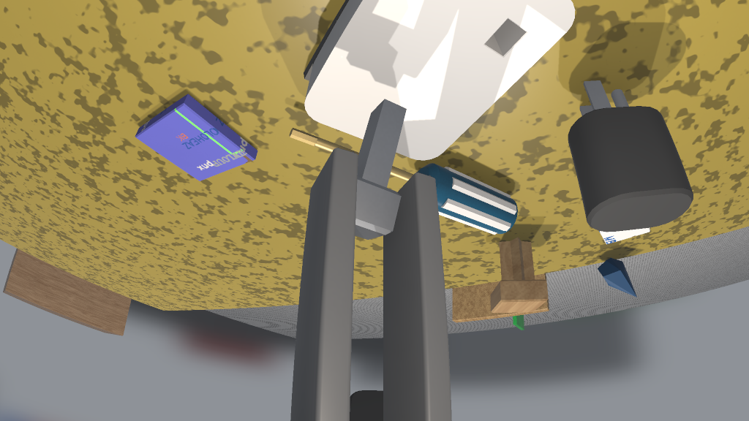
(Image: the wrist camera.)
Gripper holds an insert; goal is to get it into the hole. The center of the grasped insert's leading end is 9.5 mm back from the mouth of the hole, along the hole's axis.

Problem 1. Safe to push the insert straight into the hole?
Not yet. Tilt the insert's tail end 18° right and 12° towards the camera, pivoting on its tip. Turn it 4° clockwise, as seen from its tail end. Move the insert 32.3 mm right and 8.0 mm towards the camera. Then guide it straight in.

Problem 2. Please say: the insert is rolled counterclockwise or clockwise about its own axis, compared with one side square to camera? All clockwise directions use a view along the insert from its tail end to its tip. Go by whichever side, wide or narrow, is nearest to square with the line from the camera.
clockwise

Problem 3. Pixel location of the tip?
[388, 110]

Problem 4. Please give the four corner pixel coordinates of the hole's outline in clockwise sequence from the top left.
[508, 18], [526, 32], [503, 56], [484, 44]

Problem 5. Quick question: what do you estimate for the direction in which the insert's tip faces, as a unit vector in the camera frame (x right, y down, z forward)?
[0.24, -0.93, 0.29]

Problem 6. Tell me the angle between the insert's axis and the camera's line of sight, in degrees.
59°

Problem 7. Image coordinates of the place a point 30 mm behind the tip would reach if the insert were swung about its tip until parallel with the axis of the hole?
[390, 212]

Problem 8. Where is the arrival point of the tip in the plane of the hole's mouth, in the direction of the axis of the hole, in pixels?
[387, 87]
